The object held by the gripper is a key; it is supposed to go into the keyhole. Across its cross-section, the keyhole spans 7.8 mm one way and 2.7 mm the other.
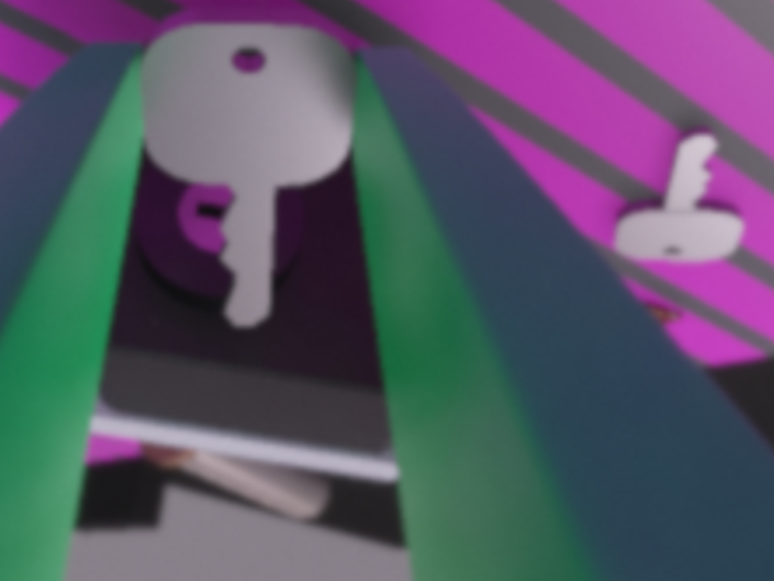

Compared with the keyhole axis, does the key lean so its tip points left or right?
right
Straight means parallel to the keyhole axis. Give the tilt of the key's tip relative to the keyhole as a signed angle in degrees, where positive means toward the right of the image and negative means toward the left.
+6°
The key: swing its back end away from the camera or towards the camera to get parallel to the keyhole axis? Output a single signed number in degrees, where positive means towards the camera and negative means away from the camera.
17
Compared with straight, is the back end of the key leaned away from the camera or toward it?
Away from the camera
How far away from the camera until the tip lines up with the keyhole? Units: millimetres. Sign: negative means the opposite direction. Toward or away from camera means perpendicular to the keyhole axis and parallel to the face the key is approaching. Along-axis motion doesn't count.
16.8
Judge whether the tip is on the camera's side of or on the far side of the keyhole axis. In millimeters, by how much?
16.8 mm to the camera's side
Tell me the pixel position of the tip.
[243, 320]
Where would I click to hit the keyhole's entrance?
[220, 212]
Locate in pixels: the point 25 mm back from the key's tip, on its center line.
[245, 204]
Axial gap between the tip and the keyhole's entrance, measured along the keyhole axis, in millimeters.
0.5 mm
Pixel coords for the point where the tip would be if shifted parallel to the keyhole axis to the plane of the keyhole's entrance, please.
[243, 321]
